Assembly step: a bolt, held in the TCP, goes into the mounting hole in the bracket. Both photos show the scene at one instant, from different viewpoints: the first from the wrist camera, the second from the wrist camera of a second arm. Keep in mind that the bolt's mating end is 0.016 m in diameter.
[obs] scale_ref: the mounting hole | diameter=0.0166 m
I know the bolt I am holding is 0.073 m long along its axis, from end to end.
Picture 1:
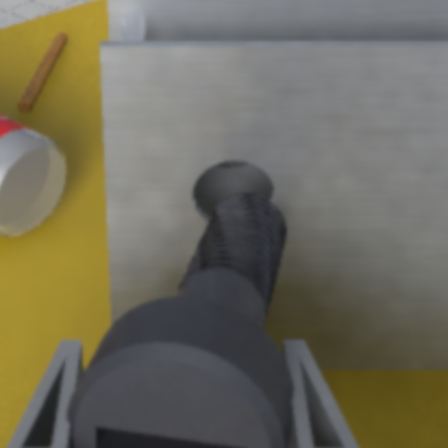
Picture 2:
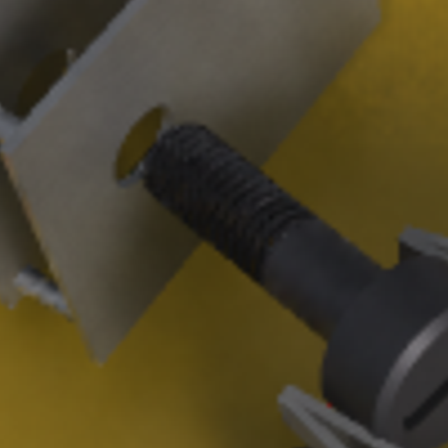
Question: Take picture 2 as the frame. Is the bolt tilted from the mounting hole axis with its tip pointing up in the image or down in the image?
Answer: up

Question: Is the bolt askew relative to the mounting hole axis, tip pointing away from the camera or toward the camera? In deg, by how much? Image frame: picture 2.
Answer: 15° away

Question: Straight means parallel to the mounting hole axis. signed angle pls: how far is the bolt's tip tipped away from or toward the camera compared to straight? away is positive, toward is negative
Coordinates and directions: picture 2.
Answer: +15°

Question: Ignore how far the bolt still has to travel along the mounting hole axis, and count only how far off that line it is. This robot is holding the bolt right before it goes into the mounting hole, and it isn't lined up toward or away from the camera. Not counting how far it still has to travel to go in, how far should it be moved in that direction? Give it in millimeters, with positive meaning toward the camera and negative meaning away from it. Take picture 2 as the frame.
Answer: +5.8 mm

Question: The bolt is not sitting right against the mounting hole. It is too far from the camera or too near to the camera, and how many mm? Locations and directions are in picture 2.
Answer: Too far from the camera, by 5.8 mm.
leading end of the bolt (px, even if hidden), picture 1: (248, 227)
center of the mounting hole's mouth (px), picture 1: (233, 195)
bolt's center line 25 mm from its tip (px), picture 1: (228, 285)
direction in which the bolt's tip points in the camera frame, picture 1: [0.20, -0.26, 0.95]
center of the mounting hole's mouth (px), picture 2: (143, 146)
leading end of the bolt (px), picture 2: (175, 158)
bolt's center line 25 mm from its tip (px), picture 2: (262, 229)
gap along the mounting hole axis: 3.9 mm
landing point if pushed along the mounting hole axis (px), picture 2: (158, 148)
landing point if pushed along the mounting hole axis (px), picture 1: (247, 216)

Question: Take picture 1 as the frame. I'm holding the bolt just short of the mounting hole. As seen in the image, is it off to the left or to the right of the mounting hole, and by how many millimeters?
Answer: To the right, 2.5 mm
